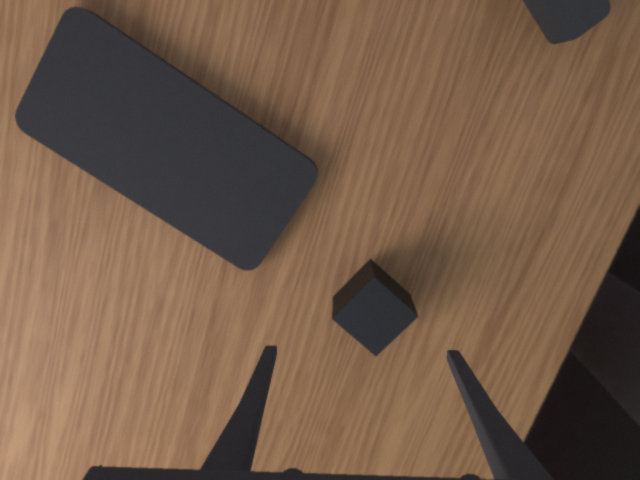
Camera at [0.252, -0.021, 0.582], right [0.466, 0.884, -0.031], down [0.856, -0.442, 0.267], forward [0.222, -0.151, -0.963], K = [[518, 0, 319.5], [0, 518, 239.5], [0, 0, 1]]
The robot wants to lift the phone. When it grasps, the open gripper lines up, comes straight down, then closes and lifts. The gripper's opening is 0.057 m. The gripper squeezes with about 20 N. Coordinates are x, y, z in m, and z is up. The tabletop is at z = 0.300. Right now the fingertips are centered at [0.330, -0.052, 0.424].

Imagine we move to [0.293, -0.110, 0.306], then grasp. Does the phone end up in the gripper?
No

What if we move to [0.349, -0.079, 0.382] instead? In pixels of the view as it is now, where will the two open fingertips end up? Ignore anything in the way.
[254, 366] and [387, 370]

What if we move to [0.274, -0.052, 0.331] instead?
[242, 168] and [360, 170]
